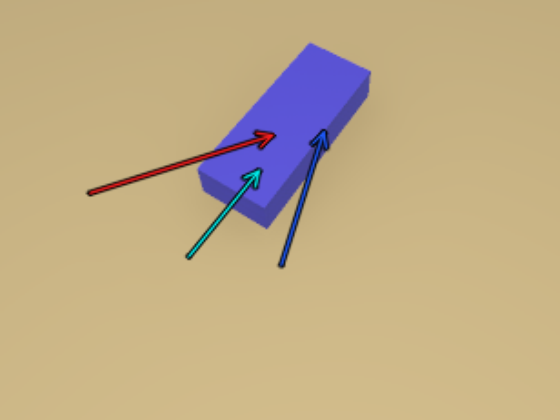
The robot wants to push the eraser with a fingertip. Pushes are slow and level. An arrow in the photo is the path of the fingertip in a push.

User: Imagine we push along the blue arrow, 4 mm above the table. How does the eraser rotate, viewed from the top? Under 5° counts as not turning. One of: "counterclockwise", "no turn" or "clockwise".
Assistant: no turn
